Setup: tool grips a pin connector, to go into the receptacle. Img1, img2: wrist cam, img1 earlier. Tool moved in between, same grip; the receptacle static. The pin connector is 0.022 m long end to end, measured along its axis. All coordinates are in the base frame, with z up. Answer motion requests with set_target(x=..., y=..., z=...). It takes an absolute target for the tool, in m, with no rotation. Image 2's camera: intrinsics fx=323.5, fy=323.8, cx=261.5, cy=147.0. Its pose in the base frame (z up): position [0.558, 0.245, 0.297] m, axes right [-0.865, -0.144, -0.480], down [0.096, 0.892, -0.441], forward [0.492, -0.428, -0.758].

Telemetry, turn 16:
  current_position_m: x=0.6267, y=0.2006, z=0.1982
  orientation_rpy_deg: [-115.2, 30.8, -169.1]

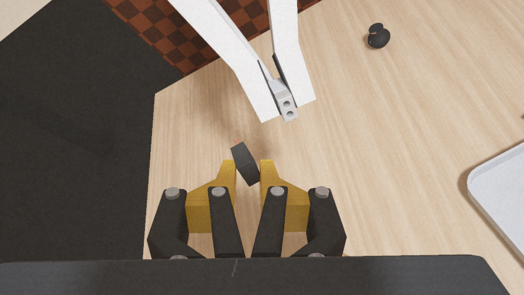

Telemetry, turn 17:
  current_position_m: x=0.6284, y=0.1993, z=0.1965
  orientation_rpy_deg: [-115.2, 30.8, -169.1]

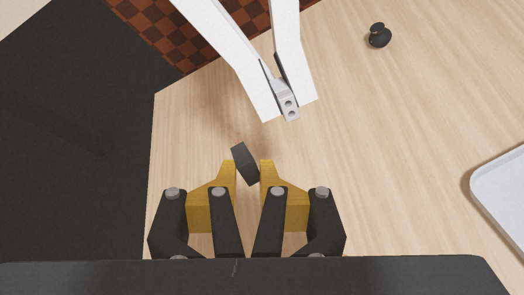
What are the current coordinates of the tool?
x=0.6284, y=0.1993, z=0.1965
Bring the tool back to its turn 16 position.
set_target(x=0.6267, y=0.2006, z=0.1982)
